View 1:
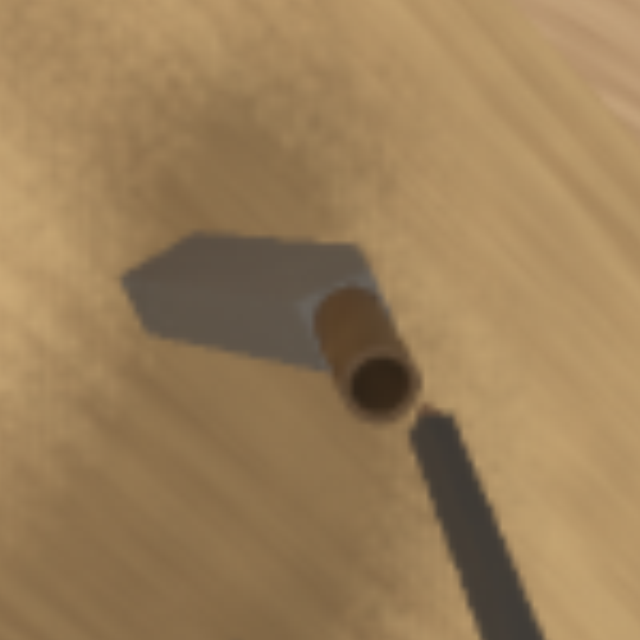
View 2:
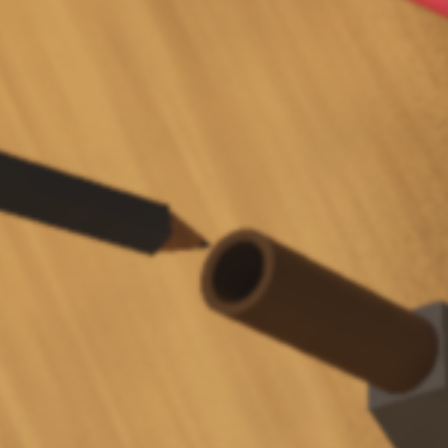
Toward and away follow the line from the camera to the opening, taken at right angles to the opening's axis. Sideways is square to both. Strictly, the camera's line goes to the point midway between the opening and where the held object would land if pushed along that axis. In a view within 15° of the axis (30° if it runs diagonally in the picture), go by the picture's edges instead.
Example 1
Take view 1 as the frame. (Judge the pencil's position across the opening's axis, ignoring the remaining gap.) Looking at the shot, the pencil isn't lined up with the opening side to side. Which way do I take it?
Left
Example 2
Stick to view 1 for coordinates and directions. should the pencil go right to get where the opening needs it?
no
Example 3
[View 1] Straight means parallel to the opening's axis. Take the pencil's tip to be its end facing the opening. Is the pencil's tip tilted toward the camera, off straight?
Yes.
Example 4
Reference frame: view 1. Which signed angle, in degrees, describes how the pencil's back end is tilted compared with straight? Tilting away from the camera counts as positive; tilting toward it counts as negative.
+7°
